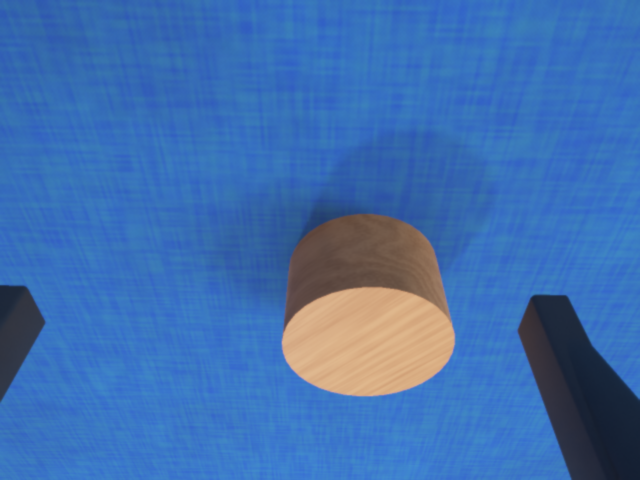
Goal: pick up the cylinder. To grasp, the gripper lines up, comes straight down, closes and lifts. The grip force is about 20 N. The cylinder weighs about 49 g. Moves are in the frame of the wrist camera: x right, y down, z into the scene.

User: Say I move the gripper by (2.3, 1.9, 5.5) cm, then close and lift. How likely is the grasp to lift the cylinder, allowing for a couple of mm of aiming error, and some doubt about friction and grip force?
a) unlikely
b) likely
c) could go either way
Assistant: c
